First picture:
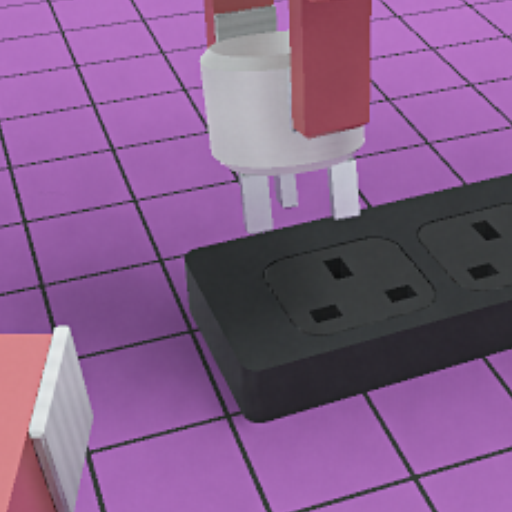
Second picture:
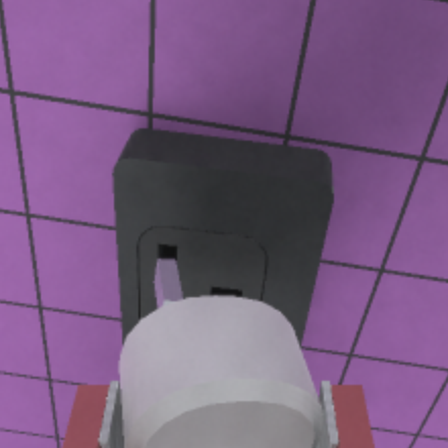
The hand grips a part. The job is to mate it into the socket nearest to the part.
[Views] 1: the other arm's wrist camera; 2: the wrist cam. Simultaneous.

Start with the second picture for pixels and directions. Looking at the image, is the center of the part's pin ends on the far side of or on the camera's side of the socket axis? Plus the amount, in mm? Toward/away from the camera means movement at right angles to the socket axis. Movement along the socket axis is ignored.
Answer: camera's side, 15.1 mm

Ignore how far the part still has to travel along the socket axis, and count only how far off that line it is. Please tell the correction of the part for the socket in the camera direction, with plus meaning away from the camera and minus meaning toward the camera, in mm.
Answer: +15.1 mm

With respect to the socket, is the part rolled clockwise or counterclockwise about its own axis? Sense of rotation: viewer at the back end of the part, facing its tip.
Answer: clockwise

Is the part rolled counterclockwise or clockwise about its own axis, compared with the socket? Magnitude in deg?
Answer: clockwise, 7.5 degrees

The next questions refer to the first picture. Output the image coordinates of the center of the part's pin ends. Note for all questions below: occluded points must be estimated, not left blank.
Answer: [293, 212]

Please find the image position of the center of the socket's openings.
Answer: [349, 283]

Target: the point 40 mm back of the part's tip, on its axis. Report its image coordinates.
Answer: [278, 54]

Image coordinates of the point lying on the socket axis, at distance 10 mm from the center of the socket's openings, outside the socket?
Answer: [349, 253]

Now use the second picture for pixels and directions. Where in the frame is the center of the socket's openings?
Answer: [200, 292]

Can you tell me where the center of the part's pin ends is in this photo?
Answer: [197, 309]

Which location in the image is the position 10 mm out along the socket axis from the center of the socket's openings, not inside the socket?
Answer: [195, 314]

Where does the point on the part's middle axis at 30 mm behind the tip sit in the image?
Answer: [217, 404]

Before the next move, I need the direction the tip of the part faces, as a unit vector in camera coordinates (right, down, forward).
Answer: [-0.18, -0.71, 0.68]

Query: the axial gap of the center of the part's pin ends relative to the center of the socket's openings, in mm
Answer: 25.8 mm

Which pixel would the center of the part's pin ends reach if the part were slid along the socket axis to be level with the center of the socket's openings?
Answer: [210, 249]

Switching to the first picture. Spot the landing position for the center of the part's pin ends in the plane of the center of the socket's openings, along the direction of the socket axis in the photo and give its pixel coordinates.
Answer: [295, 292]
